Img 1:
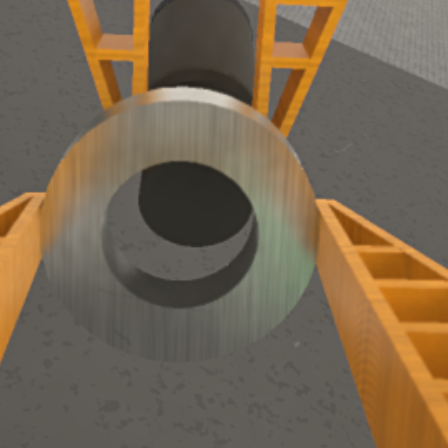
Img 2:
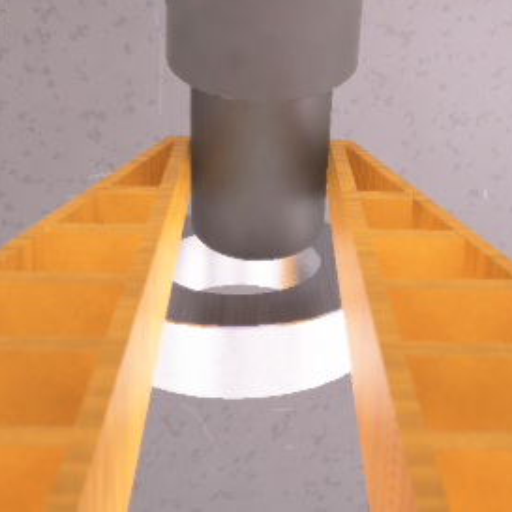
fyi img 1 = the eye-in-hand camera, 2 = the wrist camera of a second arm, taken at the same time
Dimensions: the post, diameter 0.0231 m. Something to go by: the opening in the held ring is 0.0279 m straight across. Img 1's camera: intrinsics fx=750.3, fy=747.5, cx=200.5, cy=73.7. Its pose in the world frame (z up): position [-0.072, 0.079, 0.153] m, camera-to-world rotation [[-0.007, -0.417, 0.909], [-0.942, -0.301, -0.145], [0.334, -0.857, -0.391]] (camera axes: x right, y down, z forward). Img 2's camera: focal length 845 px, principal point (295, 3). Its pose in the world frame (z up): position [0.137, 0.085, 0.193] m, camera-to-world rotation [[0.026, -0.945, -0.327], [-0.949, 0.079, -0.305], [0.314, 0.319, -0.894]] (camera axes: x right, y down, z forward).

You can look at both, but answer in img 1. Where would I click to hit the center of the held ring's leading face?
(180, 213)

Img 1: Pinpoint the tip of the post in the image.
(195, 202)

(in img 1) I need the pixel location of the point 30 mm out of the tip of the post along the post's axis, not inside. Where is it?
(192, 313)

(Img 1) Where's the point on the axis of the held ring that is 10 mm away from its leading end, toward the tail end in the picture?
(180, 234)

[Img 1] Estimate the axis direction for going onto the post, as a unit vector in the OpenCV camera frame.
[0.01, -0.46, 0.89]

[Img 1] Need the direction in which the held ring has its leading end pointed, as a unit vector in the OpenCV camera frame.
[-0.02, -0.19, 0.98]

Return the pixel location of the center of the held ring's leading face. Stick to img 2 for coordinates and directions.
(240, 259)

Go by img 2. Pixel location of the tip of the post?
(257, 217)

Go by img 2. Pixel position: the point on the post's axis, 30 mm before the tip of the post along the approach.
(253, 351)

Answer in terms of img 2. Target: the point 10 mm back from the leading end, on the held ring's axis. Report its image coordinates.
(239, 314)

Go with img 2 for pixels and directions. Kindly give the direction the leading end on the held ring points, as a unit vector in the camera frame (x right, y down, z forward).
[0.02, -0.99, -0.10]

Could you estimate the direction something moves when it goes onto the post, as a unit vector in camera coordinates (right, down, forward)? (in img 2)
[0.04, -0.93, -0.37]

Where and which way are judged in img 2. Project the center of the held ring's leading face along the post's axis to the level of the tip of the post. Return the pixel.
(240, 226)

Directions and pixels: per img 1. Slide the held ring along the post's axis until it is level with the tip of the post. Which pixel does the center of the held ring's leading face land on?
(181, 191)

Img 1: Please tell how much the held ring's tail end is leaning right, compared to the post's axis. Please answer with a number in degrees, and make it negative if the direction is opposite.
1

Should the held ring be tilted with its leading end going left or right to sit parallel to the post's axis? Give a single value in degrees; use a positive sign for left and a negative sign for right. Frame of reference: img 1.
-1

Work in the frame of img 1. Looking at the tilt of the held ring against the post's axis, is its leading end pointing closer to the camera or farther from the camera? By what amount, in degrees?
Farther, 16°

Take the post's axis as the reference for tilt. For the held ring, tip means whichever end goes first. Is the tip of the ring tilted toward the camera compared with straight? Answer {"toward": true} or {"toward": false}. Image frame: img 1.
{"toward": false}

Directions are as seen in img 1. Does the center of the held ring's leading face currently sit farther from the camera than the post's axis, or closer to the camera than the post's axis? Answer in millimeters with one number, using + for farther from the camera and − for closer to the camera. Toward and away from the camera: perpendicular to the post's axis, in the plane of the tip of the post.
-2.5

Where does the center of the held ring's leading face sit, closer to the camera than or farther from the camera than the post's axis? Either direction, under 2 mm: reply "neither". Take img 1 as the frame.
Closer
